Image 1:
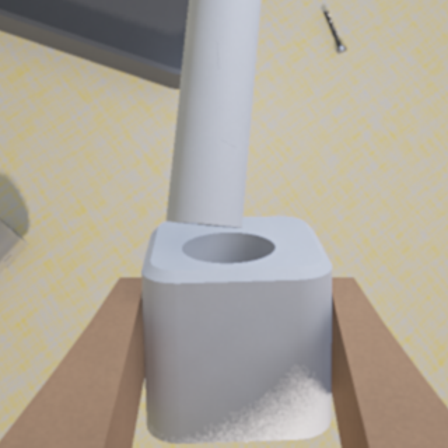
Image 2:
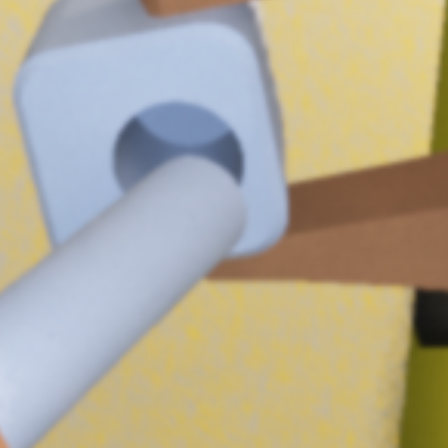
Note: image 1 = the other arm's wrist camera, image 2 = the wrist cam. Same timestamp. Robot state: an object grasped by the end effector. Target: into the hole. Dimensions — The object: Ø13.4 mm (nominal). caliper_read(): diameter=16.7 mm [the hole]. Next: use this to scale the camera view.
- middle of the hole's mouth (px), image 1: [228, 246]
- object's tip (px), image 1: [203, 224]
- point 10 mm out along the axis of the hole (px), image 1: [228, 192]
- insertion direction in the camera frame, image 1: [0.01, 0.99, 0.13]
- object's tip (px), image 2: [195, 207]
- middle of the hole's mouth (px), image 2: [177, 162]
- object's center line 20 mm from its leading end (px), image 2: [129, 266]
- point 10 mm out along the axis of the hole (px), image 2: [173, 194]
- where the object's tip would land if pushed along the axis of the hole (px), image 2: [197, 191]
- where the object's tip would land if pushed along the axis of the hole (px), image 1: [204, 250]

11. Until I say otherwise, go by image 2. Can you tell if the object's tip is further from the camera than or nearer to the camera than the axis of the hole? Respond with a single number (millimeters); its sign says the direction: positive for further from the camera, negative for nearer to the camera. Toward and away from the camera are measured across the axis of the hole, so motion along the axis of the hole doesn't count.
3.6

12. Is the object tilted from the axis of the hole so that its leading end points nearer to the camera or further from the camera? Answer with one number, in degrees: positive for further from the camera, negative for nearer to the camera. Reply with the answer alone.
1

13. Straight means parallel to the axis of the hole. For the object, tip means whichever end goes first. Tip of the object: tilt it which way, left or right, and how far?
20° to the left

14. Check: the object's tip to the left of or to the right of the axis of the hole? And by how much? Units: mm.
2.9 mm right
